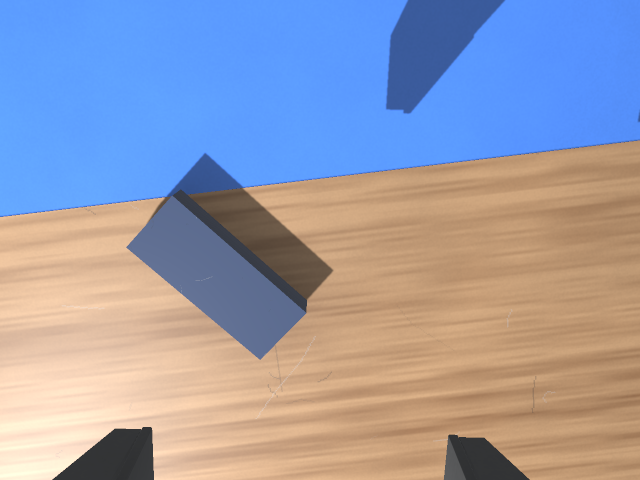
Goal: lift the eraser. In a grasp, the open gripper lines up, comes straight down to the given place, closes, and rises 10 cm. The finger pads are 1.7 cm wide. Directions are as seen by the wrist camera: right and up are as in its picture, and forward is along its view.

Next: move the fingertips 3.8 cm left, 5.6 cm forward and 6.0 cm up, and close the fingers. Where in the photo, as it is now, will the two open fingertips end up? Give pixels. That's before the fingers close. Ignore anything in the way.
(78, 182) and (273, 189)

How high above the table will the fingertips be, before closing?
0.5 cm

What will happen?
It slips out as the fingers close.
